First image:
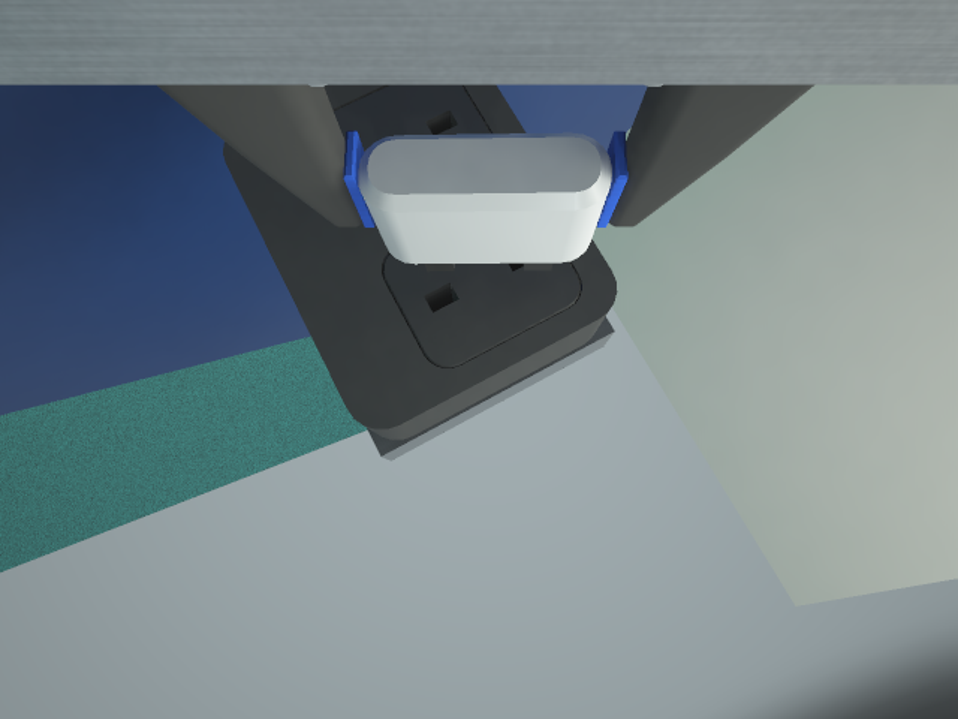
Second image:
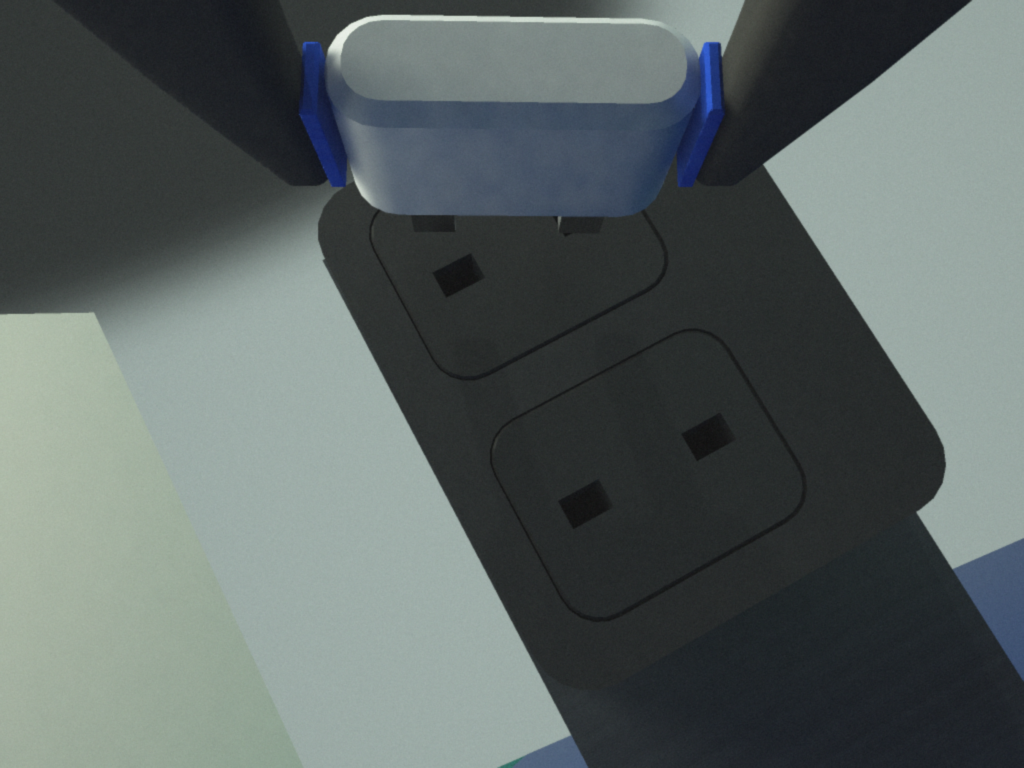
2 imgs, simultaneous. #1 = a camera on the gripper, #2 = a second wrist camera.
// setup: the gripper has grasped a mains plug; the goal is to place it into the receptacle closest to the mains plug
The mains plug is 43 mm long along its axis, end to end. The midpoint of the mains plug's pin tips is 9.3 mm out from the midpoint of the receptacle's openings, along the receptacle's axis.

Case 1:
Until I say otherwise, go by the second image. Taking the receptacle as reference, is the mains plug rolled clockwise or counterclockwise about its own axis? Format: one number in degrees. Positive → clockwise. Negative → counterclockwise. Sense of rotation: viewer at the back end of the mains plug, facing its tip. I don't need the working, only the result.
28

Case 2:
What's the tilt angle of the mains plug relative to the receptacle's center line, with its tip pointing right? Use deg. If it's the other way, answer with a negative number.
-1

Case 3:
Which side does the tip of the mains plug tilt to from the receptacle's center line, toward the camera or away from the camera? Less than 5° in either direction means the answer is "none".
none

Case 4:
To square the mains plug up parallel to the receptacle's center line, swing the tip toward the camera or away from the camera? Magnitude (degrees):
Away, 1°

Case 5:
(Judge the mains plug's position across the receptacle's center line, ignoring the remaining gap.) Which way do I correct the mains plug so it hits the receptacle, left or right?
right

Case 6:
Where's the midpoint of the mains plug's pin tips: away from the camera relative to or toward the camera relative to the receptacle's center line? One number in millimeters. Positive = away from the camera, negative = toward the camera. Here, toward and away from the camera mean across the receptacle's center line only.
0.2

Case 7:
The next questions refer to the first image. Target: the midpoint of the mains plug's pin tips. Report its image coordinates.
[489, 263]

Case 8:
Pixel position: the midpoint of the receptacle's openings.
[481, 277]

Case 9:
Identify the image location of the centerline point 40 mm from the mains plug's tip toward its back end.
[484, 175]

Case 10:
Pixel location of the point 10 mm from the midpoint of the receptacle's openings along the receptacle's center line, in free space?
[481, 261]

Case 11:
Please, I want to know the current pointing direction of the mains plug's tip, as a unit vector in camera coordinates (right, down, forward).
[0.02, 0.21, 0.98]

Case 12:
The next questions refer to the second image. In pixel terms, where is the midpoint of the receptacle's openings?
[518, 244]

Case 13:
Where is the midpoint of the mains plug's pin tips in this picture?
[506, 221]

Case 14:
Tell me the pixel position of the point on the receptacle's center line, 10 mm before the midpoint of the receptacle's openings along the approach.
[518, 220]

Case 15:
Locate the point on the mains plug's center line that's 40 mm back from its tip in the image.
[513, 77]

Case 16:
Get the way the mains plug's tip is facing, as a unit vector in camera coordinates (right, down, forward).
[-0.02, 0.23, 0.97]

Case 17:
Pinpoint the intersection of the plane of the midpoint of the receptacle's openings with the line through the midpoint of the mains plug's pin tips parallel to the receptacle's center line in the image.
[507, 243]

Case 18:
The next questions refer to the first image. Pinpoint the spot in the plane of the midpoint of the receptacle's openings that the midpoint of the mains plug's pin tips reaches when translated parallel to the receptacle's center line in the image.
[488, 277]
